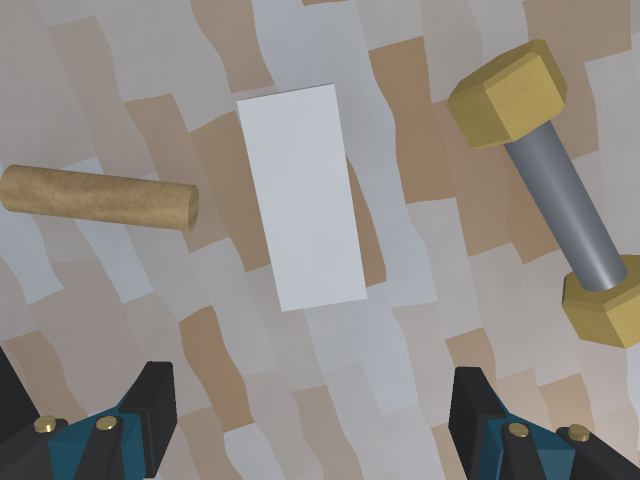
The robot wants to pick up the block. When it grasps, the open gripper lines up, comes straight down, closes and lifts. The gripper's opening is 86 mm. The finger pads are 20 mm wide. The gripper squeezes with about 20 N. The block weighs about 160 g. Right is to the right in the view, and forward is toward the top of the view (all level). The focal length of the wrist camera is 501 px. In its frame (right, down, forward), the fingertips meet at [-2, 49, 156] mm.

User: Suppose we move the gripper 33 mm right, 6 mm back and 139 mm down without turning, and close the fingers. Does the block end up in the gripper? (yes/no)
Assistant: no
